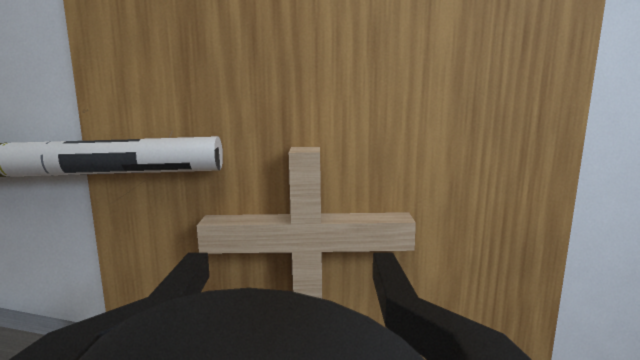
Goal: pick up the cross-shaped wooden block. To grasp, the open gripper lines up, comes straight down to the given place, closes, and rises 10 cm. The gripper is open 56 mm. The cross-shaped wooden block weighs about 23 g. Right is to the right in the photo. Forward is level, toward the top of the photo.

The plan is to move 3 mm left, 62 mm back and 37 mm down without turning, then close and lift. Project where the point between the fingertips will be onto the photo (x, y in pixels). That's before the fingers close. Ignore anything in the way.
(291, 353)

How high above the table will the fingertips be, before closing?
34 mm

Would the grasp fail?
Yes.

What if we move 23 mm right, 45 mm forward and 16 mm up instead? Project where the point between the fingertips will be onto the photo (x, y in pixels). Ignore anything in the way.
(365, 143)

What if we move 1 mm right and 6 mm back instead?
(295, 280)

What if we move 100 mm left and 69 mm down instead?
(99, 205)

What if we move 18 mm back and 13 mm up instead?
(288, 334)

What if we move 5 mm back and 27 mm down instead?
(295, 246)

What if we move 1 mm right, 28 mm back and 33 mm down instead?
(298, 290)

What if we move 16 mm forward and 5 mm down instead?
(290, 215)
